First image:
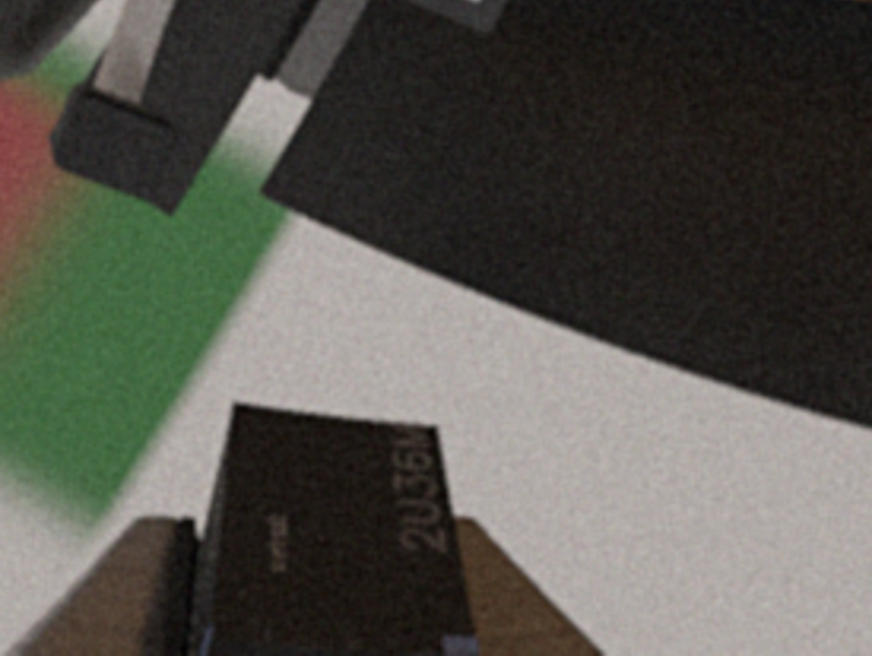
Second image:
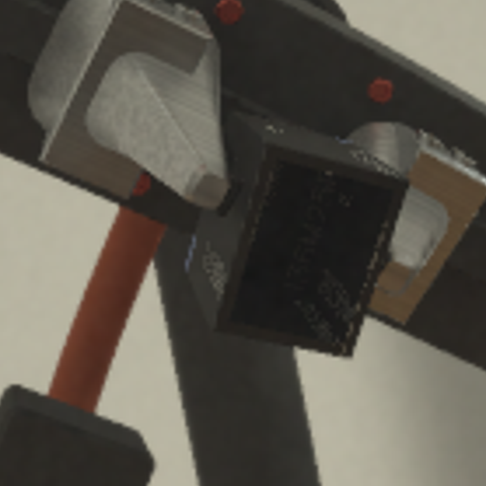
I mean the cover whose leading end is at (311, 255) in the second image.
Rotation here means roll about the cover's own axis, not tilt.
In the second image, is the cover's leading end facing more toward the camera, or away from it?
toward
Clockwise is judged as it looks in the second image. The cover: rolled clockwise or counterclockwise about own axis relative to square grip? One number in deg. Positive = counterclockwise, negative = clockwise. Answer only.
11.3
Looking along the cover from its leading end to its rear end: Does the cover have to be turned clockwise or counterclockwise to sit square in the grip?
clockwise
